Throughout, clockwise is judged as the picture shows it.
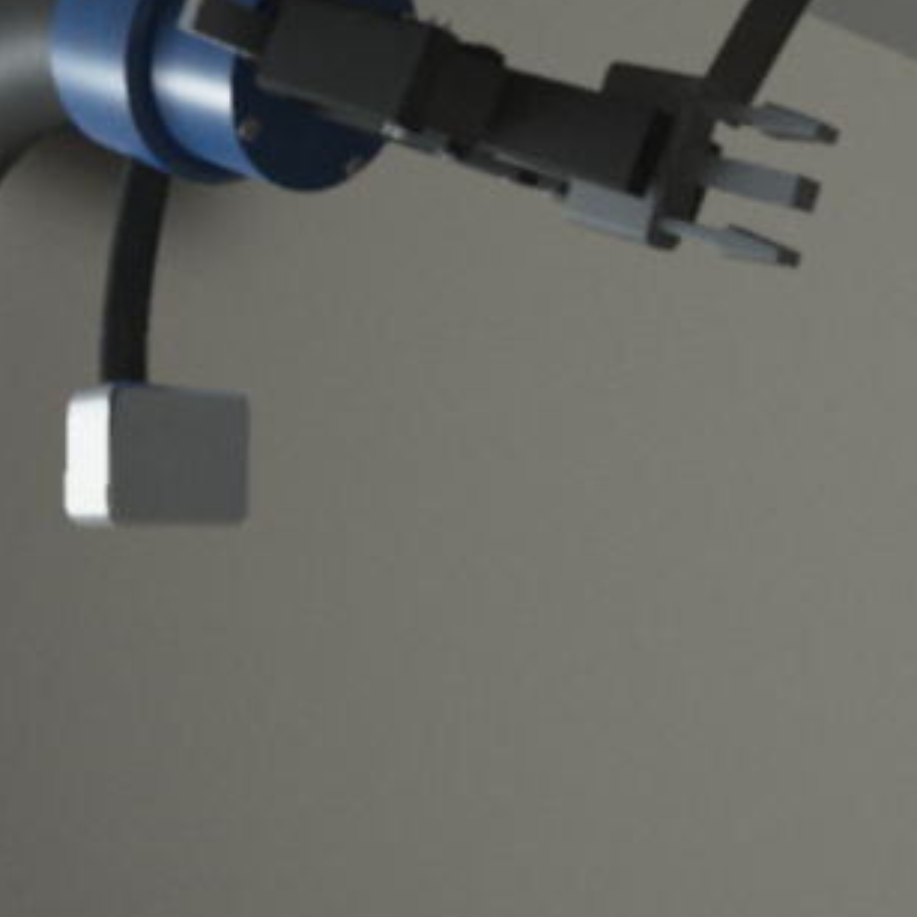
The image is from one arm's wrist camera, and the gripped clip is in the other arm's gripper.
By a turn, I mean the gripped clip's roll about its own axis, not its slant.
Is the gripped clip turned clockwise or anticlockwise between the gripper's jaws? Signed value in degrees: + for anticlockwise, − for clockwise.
4
